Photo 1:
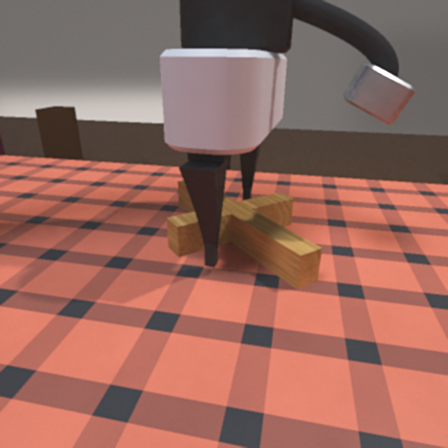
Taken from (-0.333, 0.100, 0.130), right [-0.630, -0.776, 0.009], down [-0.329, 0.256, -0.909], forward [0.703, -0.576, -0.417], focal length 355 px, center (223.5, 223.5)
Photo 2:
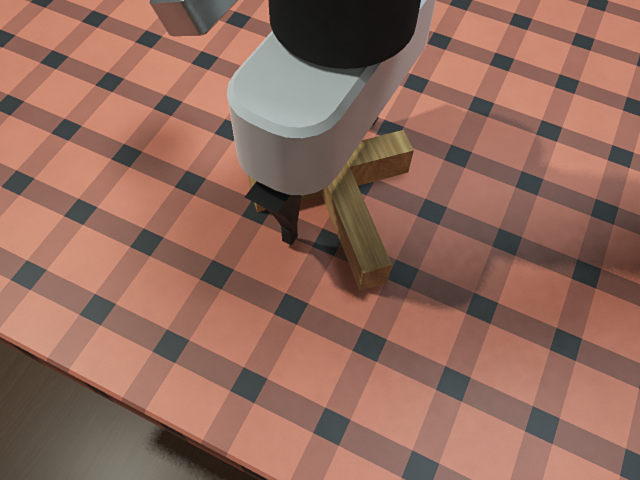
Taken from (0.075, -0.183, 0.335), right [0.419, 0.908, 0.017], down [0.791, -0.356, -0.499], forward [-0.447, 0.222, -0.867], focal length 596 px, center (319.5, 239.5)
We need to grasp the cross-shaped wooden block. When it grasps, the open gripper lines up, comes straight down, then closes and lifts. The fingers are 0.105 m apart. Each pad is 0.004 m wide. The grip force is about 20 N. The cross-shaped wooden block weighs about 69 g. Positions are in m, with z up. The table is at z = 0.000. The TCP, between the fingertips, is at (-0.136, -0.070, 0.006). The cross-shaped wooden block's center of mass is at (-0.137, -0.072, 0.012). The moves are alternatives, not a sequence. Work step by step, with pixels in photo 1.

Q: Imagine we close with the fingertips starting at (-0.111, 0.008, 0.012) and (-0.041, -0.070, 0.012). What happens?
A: Open fingertips: (127, 237) and (170, 190)
Their height above the table: 0.012 m
Way in: clear.
Between the pads: nothing. They close 0.008 m to the side of it.
Answer: The fingers miss it, and close on air.

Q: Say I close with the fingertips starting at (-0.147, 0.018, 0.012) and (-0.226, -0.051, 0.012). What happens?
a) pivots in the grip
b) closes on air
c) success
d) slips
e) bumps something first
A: Open fingertips: (137, 263) and (305, 280)
Their height above the table: 0.012 m
Way in: clear.
Between the pads: nothing. They close 0.004 m to the side of it.
Answer: b
